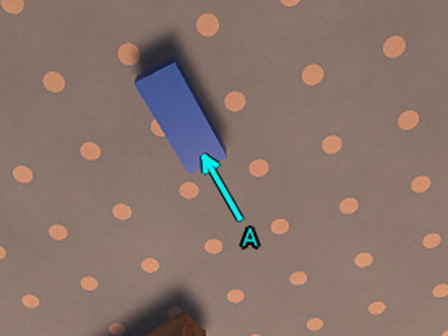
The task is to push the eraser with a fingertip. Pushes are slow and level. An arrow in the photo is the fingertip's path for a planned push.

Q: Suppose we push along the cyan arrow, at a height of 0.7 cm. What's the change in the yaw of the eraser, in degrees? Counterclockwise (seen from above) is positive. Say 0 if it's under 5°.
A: 0
